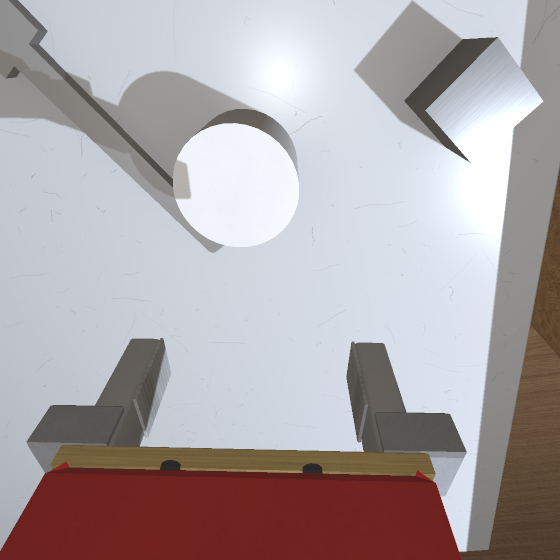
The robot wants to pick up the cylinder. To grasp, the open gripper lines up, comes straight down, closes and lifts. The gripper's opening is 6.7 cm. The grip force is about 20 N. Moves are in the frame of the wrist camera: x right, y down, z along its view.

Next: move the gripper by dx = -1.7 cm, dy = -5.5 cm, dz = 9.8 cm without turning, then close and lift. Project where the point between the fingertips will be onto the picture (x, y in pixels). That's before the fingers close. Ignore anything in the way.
[240, 239]

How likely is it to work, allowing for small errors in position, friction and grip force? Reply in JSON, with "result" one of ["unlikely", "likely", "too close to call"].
{"result": "unlikely"}

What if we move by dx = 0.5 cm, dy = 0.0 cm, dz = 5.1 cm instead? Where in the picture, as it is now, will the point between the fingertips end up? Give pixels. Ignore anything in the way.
[274, 336]

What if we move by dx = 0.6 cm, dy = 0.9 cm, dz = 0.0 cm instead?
[273, 382]
